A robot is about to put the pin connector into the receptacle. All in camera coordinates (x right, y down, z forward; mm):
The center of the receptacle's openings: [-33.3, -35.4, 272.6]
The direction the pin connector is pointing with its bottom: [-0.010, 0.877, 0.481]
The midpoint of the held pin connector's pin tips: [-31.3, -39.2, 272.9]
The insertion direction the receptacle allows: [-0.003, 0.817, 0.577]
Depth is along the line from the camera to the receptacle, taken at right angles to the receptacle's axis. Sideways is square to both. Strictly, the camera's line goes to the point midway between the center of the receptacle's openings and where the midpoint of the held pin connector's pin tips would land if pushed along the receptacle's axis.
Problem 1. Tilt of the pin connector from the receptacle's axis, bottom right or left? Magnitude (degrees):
1 degree left
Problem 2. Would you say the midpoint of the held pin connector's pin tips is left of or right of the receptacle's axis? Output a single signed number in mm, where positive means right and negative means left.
2.3
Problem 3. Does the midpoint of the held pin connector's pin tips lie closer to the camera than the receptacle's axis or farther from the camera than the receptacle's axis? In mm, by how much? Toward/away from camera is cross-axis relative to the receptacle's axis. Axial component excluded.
2.2 mm farther
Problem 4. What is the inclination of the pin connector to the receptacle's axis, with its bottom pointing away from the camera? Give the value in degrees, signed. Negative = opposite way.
-6
